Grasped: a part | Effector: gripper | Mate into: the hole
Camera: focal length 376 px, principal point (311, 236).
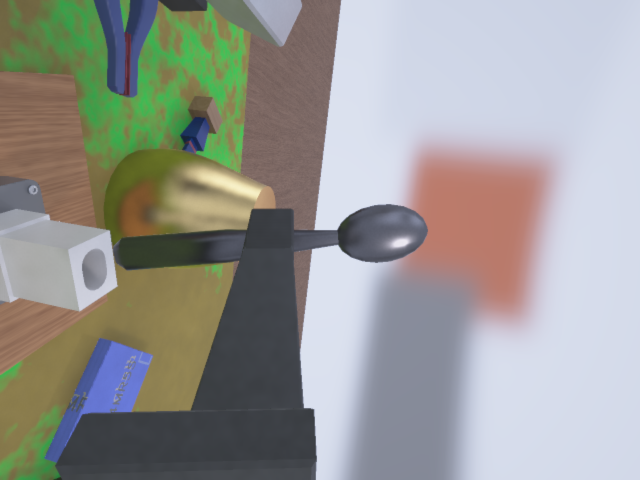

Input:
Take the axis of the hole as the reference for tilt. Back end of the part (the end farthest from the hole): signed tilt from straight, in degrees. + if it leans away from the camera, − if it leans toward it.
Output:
9.0°
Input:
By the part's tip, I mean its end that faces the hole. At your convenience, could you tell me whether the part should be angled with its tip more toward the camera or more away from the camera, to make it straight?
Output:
Away
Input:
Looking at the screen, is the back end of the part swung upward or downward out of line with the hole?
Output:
upward
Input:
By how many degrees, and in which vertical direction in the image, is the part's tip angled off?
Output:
15.0° down
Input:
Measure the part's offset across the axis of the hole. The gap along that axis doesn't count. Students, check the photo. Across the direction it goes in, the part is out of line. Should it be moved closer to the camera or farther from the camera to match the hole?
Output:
Farther
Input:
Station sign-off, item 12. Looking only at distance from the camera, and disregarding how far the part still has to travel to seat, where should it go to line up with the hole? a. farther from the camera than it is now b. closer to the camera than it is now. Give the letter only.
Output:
a
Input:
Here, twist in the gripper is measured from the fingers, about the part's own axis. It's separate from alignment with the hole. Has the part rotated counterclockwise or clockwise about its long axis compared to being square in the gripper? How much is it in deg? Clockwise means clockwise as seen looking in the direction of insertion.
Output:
12.3° clockwise
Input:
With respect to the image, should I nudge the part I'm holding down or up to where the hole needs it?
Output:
down
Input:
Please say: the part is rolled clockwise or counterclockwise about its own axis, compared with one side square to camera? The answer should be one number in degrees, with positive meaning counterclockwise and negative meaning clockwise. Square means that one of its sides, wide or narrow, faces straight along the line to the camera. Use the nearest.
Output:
18.8
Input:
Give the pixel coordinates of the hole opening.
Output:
(95, 269)
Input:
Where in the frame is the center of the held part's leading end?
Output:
(117, 254)
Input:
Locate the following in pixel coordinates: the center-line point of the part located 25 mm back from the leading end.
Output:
(172, 250)
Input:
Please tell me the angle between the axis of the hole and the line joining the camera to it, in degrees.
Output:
50.4
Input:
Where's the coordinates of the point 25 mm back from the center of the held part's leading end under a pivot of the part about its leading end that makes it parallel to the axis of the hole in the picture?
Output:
(166, 263)
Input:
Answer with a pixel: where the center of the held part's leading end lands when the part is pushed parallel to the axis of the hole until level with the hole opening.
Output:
(97, 250)
